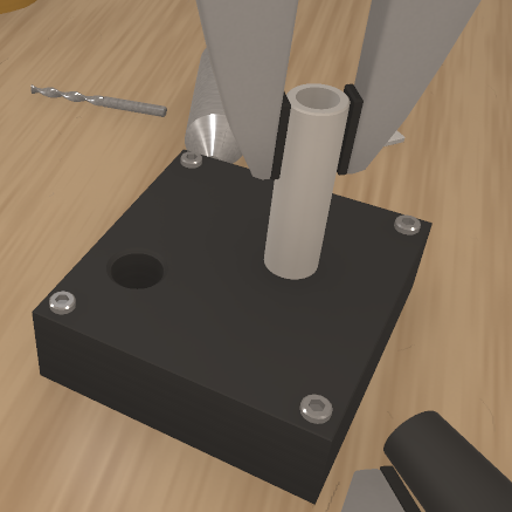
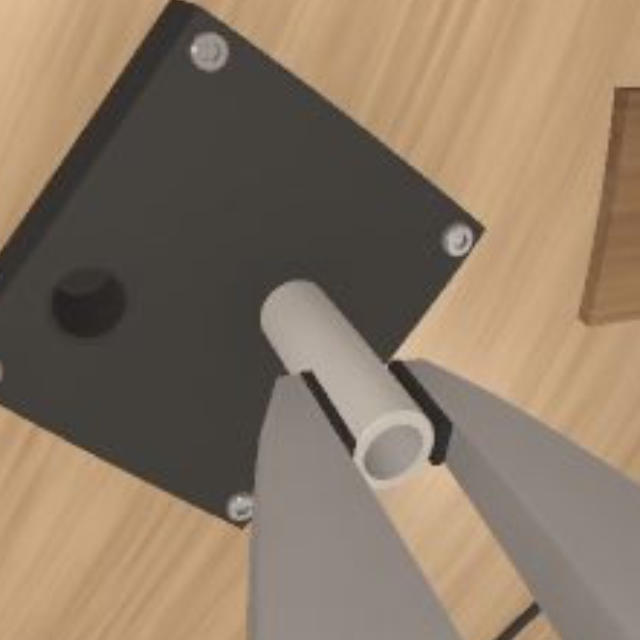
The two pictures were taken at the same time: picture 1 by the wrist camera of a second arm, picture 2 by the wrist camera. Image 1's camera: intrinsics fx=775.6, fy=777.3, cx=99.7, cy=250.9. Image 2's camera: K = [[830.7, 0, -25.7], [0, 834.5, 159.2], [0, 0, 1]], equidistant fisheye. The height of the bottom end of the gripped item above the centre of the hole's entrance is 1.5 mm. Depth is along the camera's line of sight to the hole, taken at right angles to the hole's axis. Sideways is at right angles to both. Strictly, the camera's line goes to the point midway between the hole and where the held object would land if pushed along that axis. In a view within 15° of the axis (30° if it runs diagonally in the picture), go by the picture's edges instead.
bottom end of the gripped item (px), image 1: (290, 261)
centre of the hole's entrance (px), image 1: (137, 267)
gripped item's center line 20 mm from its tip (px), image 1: (301, 198)
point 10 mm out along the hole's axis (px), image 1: (136, 238)
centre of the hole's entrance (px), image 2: (89, 307)
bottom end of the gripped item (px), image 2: (294, 313)
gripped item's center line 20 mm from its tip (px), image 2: (330, 363)
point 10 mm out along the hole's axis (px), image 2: (94, 332)
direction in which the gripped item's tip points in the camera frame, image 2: [0.03, -0.26, 0.97]
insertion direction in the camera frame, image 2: [0.03, -0.26, 0.97]
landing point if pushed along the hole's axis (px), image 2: (291, 309)
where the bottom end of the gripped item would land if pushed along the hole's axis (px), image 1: (290, 265)
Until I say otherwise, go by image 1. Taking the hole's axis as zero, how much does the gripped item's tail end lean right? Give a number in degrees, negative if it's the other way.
0
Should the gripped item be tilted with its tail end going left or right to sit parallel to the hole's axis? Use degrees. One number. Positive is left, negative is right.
0
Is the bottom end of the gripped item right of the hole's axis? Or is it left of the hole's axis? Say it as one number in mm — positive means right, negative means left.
+39
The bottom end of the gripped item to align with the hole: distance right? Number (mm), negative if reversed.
-39
